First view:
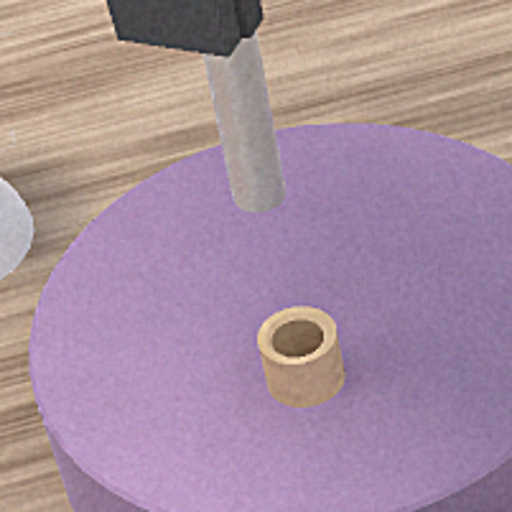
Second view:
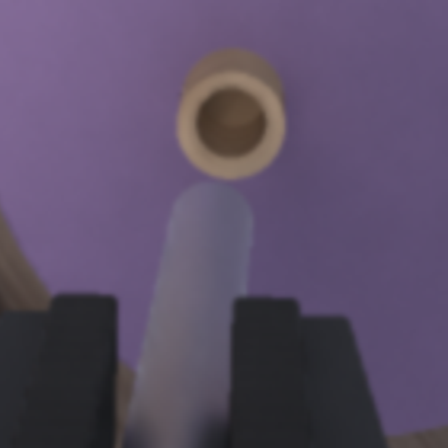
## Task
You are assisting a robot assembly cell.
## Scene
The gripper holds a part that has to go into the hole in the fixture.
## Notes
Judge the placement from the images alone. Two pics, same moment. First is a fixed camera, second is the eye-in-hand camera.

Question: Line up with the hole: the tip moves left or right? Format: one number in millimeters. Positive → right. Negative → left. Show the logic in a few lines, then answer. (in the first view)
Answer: Tip at [259, 193], hole at [297, 335]
Gap along the axis ≈ 30.9 mm
Pushed straight in, it lands at [290, 339]
Its miss has a component of 7.1 px left
Scale that way ≈ 6.43 px/mm
Offset = 7.1 / 6.43 = 1.1 mm
Answer: 1.1
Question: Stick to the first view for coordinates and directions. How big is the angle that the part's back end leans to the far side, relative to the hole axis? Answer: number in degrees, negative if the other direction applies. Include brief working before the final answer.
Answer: If it were straight, the part would be seen about 48° from end-on
It's seen about 46° from end-on
Its back end leans 48 - 46 = 2° to the near side, so its tip points to the far side
Answer: -2
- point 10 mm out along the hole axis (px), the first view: [287, 289]
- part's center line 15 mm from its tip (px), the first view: [244, 118]
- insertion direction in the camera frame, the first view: [0.06, 0.64, 0.77]
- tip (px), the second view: [211, 221]
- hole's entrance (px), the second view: [230, 125]
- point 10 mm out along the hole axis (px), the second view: [228, 154]
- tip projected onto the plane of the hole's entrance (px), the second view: [221, 120]
